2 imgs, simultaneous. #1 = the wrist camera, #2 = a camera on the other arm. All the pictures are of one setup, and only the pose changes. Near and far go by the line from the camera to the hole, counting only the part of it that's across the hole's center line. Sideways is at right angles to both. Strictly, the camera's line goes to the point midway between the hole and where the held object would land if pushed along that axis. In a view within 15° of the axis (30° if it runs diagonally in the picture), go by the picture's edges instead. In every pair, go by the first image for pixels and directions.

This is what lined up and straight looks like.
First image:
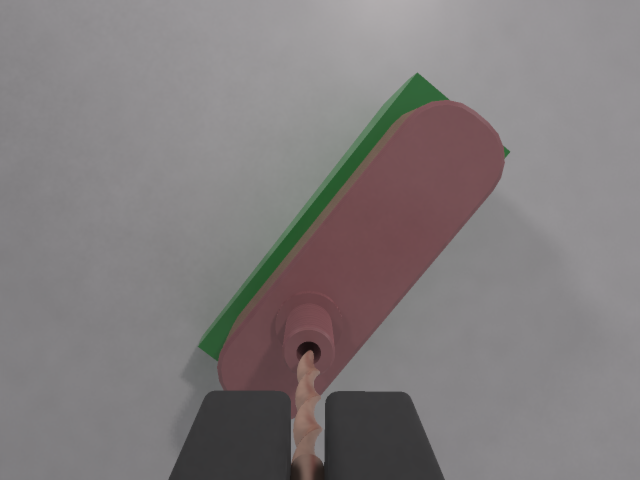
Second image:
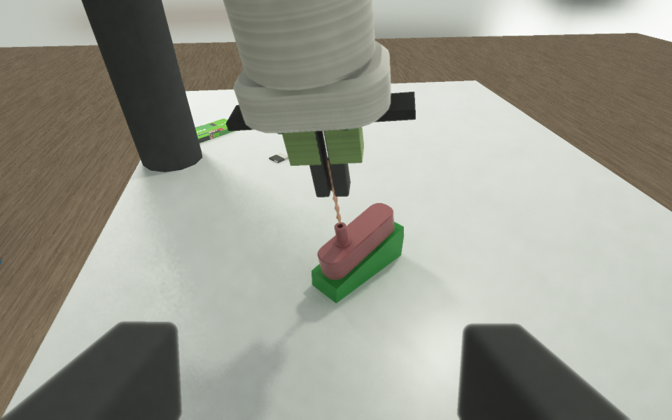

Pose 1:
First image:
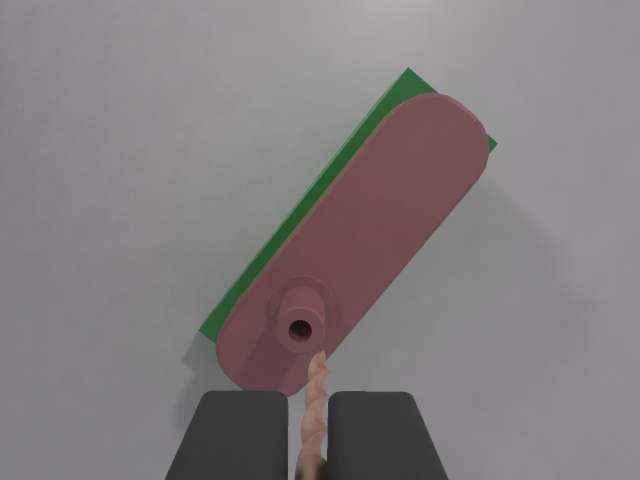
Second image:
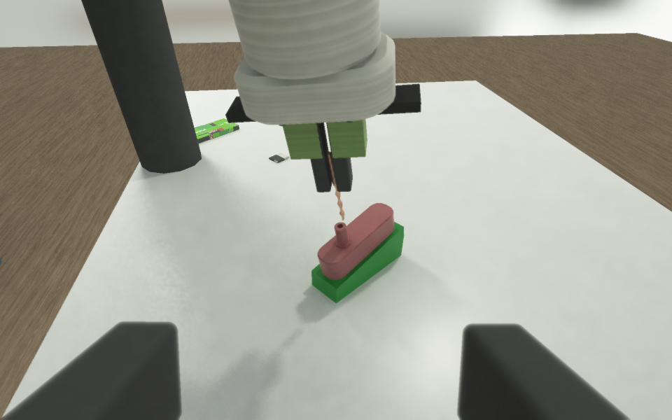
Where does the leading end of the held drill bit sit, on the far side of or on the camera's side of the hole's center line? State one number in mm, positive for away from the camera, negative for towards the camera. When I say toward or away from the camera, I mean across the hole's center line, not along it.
+2
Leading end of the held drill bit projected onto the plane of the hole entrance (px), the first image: [320, 341]
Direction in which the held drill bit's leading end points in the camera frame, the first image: [0.03, -0.15, 0.99]
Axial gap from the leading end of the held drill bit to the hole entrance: 9 mm

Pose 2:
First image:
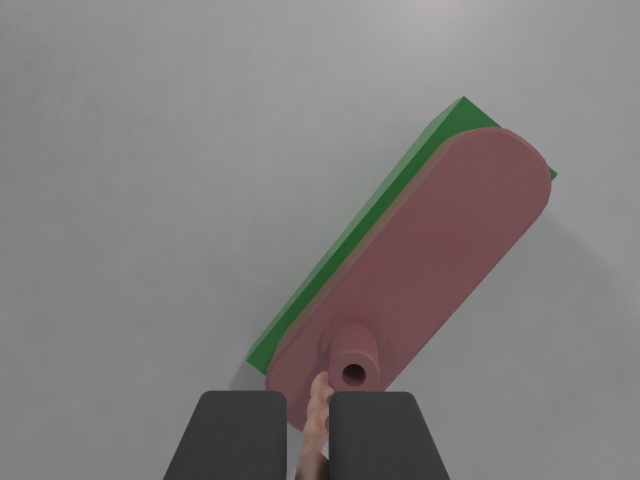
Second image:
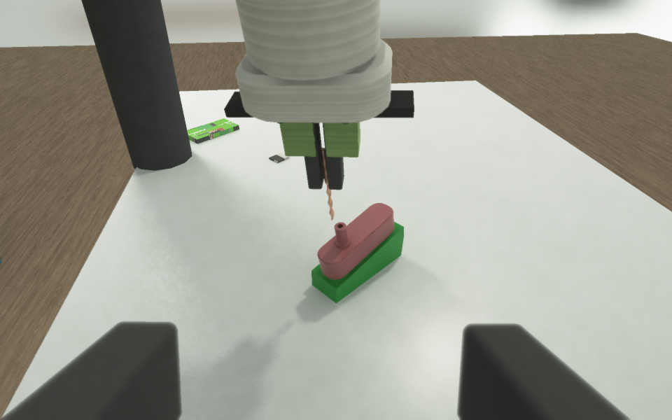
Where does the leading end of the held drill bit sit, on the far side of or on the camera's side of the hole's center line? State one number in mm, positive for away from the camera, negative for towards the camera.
-1
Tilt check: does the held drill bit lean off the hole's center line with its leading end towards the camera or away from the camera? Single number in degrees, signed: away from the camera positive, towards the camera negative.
+6
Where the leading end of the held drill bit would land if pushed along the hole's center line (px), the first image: [325, 367]
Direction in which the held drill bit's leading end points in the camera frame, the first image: [0.04, -0.04, 1.00]
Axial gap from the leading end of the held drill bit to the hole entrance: 6 mm

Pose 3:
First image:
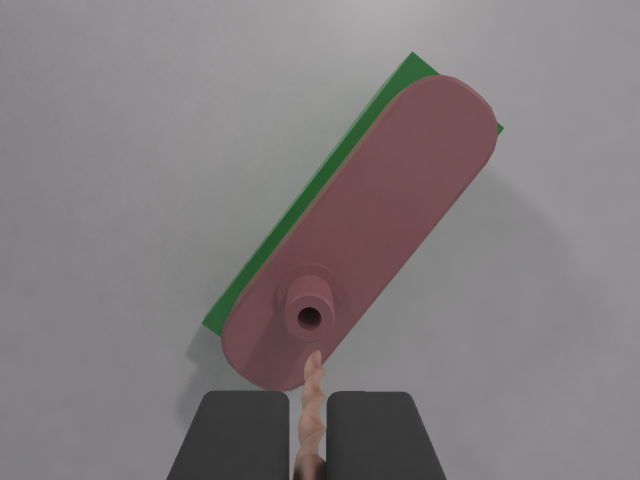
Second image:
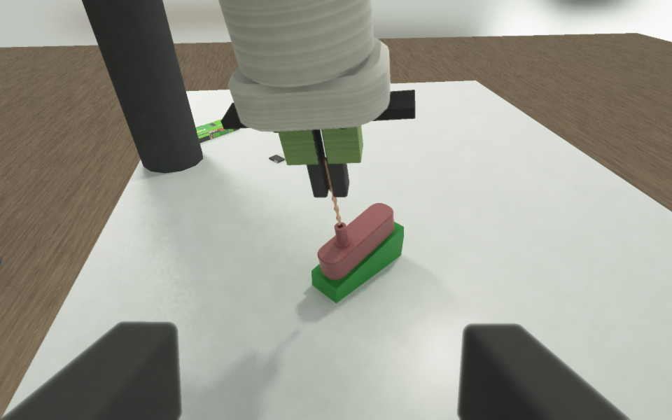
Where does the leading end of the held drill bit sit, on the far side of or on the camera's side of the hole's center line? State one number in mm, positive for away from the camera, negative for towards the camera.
+5
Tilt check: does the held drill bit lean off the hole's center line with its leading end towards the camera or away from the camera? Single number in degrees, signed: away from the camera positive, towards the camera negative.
0
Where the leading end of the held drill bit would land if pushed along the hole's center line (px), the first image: [315, 345]
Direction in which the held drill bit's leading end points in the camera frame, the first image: [0.01, -0.15, 0.99]
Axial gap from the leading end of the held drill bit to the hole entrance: 7 mm

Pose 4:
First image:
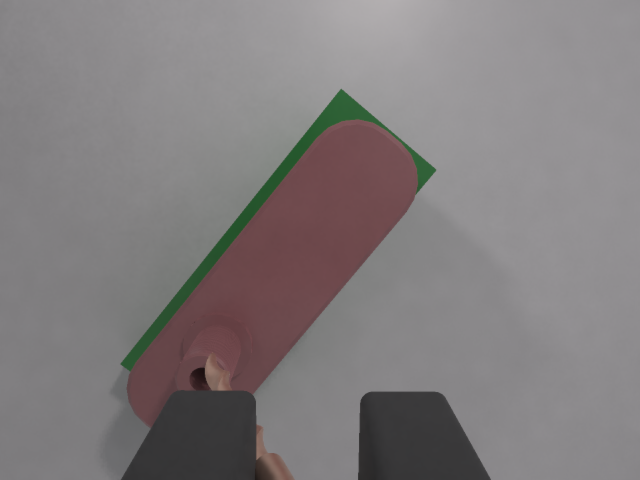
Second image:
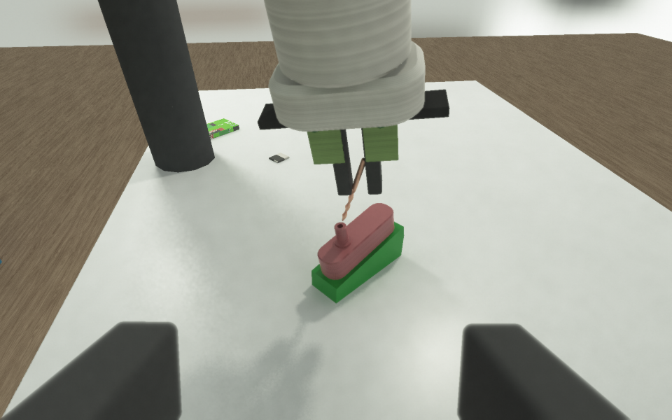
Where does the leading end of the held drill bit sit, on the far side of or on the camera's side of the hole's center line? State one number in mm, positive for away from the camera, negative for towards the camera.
-4
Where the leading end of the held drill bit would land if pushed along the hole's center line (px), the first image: [214, 356]
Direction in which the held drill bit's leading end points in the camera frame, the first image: [-0.37, -0.15, 0.92]
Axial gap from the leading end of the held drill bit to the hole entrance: 3 mm

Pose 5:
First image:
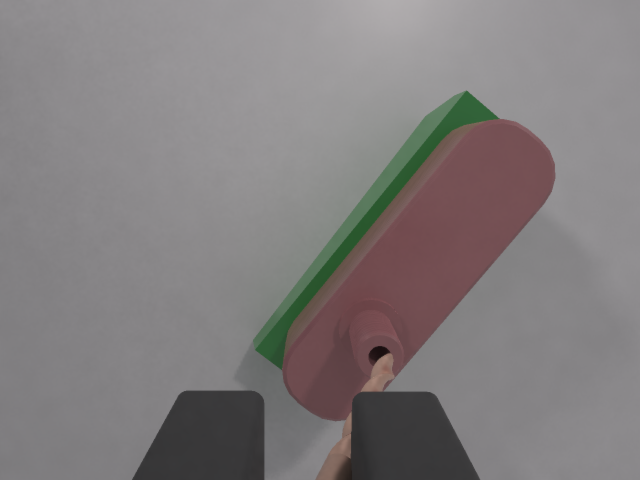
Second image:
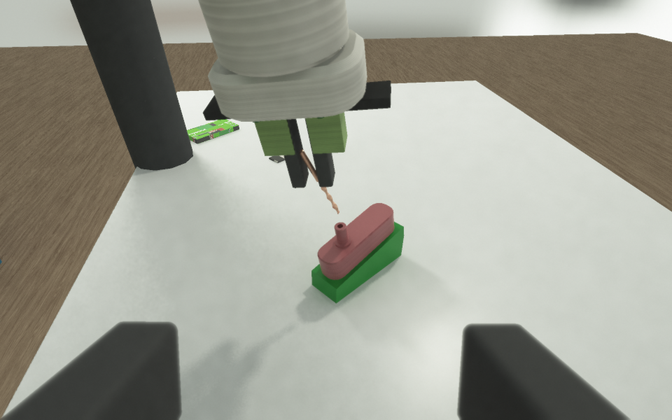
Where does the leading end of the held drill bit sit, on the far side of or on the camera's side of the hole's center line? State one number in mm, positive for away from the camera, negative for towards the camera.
-3
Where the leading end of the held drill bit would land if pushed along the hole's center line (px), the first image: [379, 341]
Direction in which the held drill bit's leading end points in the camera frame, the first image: [0.28, -0.14, 0.95]
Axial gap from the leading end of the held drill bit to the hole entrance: 11 mm
